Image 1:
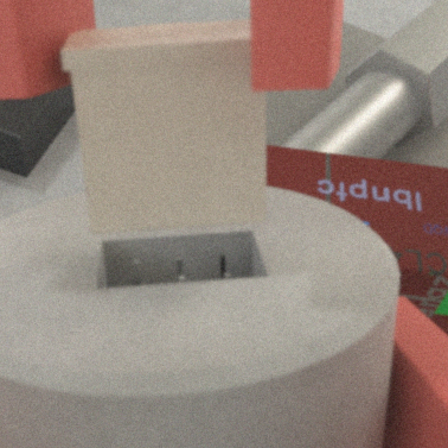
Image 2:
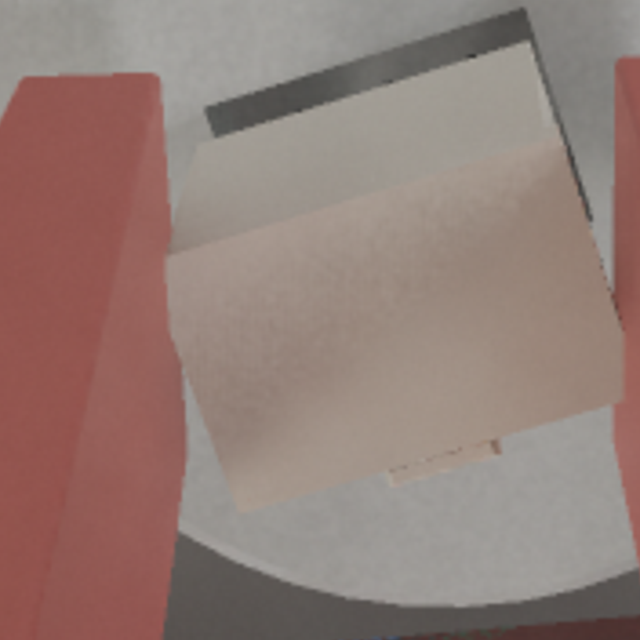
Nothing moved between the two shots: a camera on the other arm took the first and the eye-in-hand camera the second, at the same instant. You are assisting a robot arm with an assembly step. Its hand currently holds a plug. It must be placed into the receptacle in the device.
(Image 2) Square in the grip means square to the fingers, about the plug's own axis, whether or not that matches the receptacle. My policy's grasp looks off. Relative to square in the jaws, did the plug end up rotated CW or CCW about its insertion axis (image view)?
CCW
